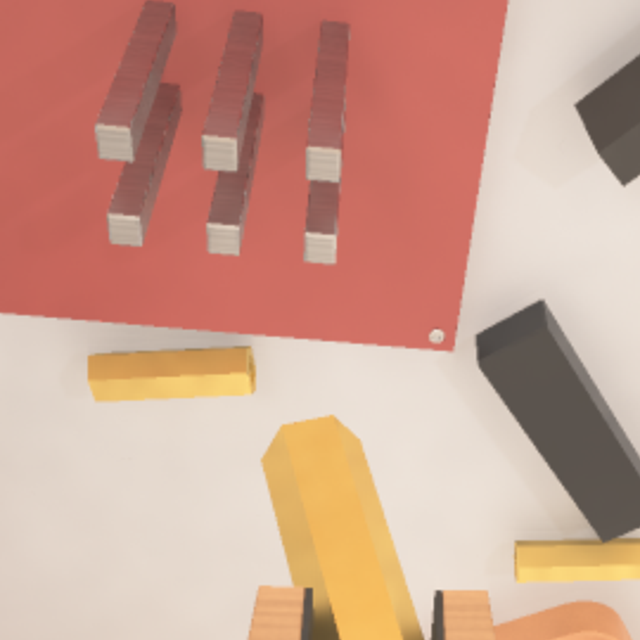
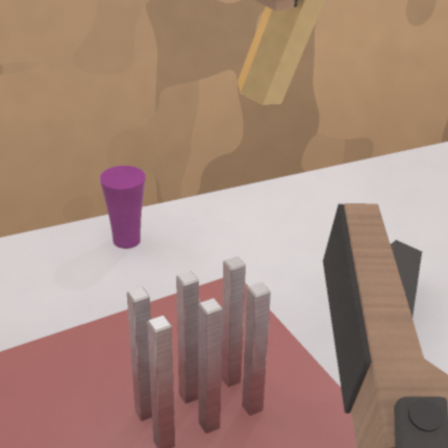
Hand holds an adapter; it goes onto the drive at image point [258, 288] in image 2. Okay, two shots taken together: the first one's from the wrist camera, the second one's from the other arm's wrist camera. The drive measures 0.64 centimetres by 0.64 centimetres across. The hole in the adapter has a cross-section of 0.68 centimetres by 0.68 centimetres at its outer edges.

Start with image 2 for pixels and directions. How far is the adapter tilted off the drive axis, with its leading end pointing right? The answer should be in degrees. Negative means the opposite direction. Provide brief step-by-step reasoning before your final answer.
Leading end at [258, 93]
20 mm back along its center line: [282, 33]
If it were straight, that would be at [261, 30]
The difference has a component of 21.1 px right
At about 3.45 px/mm, that's 21.1 / 3.45 = 6.1 mm
Its tail end leans asin(6.1 / 20) = 18° that way, so its leading end points left
Final answer: -18

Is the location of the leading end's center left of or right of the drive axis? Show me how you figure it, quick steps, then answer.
Leading end at [258, 93], drive at [258, 288]
Gap along the axis ≈ 70.0 mm
Pushed straight on, it lands at [250, 274]
Its miss has a component of 8.8 px left
Scale that way ≈ 2.85 px/mm
Offset = 8.8 / 2.85 = 3.1 mm
Final answer: left

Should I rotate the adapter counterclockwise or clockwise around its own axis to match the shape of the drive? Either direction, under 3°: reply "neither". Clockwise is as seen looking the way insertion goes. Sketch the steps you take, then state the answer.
Across its leading end, its midline runs from [246, 82] to [271, 104]
Matched to the drive, that would run from [248, 82] to [269, 104]
So it's rolled about 7° counterclockwise
Final answer: clockwise

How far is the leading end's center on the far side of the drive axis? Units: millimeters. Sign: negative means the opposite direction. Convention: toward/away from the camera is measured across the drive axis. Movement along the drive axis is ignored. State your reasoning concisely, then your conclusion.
Image 2: leading end at [258, 93], drive at [258, 288]
Image 1: leading end at [310, 448], drive at [319, 250]
Let g be the gap along the axis, d the offset away from image 2's camera, and s the offset to the right in image 2
s ≈ -3.1 mm
In image 2 it looks 59.2 mm out along the axis: 0.78 g + 0.63 d = 59.2
In image 1 it looks 28.0 mm out along the axis: 0.5 g - 0.75 d + 0.43 s = 28.0
Solving: g = 69.9 mm, d = 7.5 mm
Final answer: 7.5
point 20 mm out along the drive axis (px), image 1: [314, 307]
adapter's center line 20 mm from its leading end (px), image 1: [341, 554]
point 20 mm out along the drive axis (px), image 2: [261, 241]
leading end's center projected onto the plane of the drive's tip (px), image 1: [329, 212]

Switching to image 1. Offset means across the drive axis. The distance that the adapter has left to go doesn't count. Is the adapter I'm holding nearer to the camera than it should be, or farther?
It's nearer than it should be.

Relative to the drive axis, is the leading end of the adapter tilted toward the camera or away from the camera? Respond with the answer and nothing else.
toward

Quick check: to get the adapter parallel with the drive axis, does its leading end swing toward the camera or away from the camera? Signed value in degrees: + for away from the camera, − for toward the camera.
8
